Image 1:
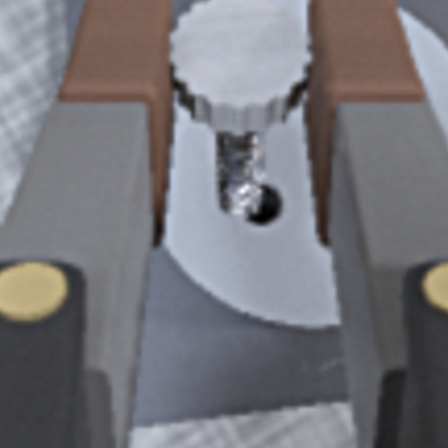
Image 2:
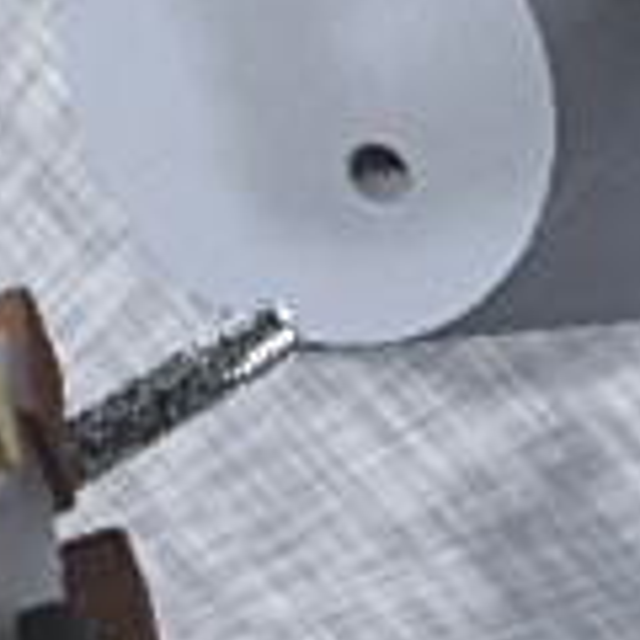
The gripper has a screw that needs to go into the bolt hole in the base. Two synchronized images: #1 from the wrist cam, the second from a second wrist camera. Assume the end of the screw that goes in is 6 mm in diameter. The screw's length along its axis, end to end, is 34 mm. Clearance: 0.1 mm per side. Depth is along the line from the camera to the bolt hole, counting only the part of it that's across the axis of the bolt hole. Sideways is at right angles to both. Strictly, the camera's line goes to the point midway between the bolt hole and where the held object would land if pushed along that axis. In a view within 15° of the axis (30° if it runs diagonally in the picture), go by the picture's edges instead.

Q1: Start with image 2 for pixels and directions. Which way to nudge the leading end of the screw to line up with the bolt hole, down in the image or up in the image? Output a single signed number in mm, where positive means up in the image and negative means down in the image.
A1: 3.5
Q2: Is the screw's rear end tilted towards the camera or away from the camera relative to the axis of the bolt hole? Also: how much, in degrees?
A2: away, 15°
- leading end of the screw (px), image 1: [238, 197]
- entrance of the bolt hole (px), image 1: [260, 204]
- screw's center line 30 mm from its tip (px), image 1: [239, 71]
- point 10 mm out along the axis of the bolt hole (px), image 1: [261, 196]
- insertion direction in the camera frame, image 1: [0.02, 0.24, 0.97]
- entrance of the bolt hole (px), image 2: [377, 177]
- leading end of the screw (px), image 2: [279, 327]
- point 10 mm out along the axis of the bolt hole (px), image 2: [322, 229]
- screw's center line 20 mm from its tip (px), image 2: [91, 443]
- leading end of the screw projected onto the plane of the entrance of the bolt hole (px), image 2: [400, 205]
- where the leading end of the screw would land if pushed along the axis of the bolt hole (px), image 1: [240, 215]
